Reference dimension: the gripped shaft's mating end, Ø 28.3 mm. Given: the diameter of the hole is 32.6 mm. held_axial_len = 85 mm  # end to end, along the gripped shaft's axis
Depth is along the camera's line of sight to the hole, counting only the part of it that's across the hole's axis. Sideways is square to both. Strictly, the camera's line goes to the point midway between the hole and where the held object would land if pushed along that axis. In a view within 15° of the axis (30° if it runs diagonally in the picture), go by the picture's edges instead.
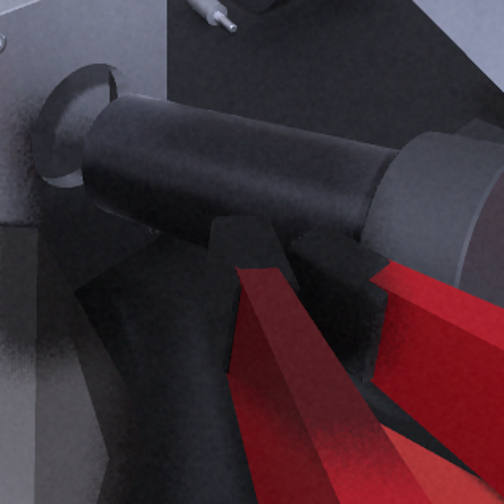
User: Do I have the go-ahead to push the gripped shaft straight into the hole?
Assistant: No. Tilt the gripped shaft's back end 10 deg toward the bottom of the picture and 5 deg further from the camera, pivoting on its tip. Then guide it straight in.
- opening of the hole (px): (84, 126)
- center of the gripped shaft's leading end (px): (126, 154)
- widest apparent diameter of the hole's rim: 133 px
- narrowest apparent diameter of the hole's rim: 88 px
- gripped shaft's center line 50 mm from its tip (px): (313, 208)
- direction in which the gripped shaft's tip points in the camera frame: [-0.68, -0.18, 0.71]
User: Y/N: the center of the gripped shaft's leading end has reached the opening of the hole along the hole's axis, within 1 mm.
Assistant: no
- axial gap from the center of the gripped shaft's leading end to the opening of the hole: 15 mm
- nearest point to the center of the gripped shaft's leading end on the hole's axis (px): (126, 149)
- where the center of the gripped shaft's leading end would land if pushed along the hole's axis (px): (85, 131)
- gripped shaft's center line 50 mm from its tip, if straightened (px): (304, 253)
